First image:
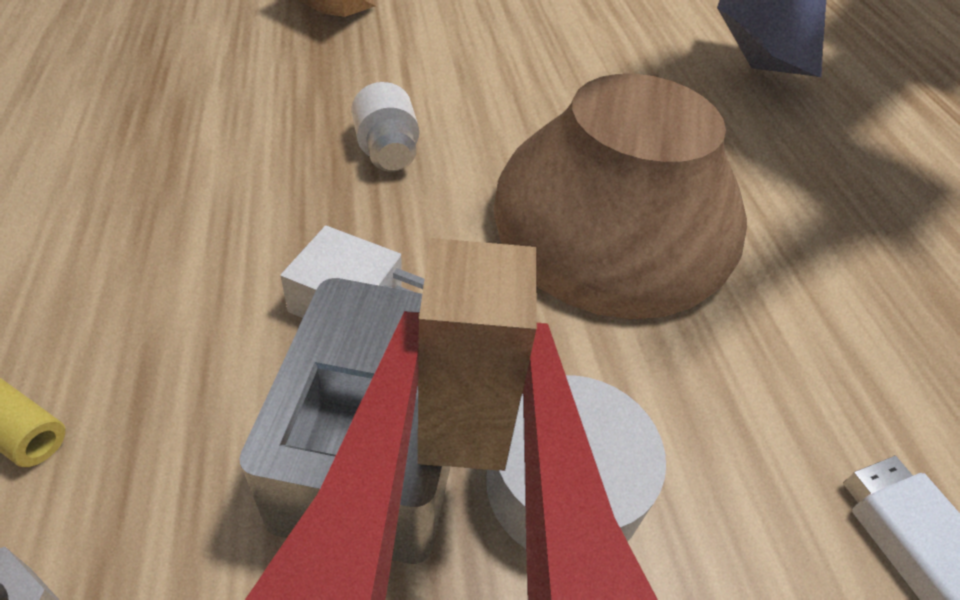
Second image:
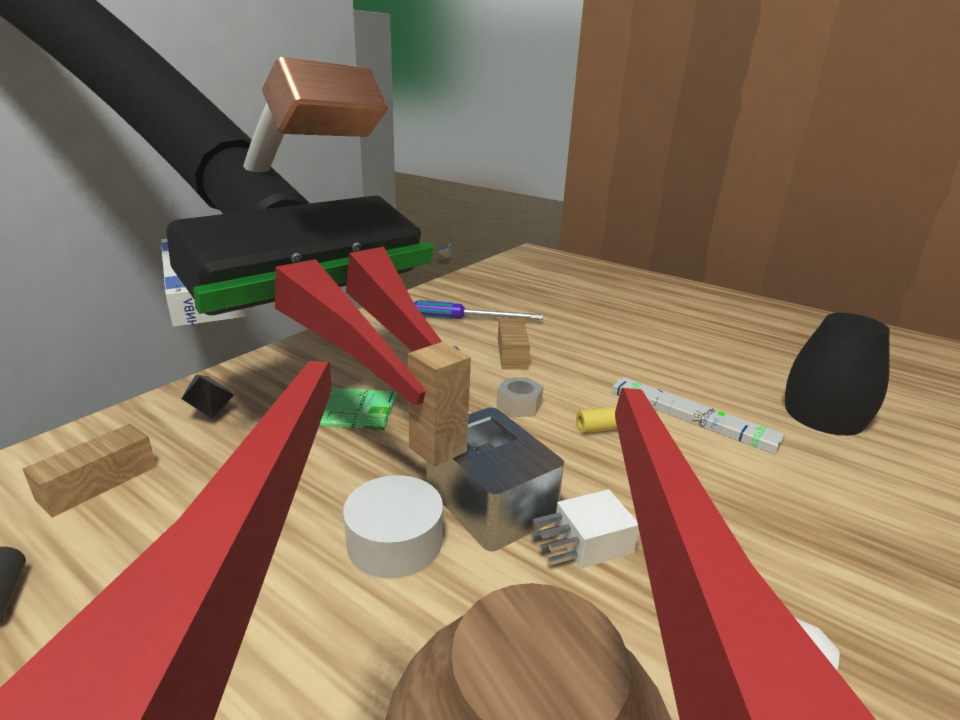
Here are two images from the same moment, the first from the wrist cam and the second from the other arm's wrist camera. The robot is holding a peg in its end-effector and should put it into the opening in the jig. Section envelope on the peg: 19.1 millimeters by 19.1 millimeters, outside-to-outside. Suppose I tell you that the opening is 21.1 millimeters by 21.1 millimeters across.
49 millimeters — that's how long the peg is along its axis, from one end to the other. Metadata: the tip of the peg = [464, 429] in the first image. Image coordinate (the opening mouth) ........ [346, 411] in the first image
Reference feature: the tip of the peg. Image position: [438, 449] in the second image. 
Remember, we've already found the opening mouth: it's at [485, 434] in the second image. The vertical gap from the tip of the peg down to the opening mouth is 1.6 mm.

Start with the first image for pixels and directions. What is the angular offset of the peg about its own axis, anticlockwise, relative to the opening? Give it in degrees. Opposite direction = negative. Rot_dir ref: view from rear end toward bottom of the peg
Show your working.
Across its bottom, its midline runs from [422, 425] to [506, 432]
Matched to the opening, that would run from [422, 421] to [505, 437]
So it's rolled about 7° anticlockwise
So: 7

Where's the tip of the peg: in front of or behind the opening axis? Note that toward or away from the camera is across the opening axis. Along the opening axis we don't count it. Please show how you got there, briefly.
The first image: bottom at [464, 429], opening at [346, 411]
The second image: bottom at [438, 449], opening at [485, 434]
Let g be the gap along the axis, d the offset away from the first image's camera, and s the offset to the right in the first image
s ≈ 26.6 mm
In the first image it looks -8.0 mm out along the axis: 0.53 g + 0.84 d - 0.13 s = -8.0
In the second image it looks -8.1 mm out along the axis: 0.83 g - 0.35 d - 0.44 s = -8.1
Solving: g = 1.6 mm, d = -6.4 mm
So: in front

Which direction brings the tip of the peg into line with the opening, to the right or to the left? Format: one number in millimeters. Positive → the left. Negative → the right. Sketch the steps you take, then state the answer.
Bottom at [464, 429], opening at [346, 411]
Gap along the axis ≈ 1.6 mm
Pushed straight in, it lands at [463, 432]
Its miss has a component of 117.1 px to the right
Scale that way ≈ 4.41 px/mm
Offset = 117.1 / 4.41 = 26.6 mm
So: 26.6
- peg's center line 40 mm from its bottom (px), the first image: [476, 314]
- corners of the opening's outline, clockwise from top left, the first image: [317, 365], [403, 382], [378, 461], [285, 442]
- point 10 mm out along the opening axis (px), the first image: [343, 386]
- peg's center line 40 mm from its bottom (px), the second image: [439, 373]
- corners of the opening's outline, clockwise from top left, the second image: [455, 430], [490, 417], [515, 438], [480, 451]
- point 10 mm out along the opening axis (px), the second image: [486, 416]
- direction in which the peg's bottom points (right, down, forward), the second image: [-0.04, 0.89, 0.46]
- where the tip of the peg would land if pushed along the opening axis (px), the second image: [438, 452]

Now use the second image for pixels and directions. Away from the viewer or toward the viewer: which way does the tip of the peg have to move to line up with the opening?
away

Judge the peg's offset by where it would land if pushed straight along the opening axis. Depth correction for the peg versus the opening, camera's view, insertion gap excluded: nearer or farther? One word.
farther
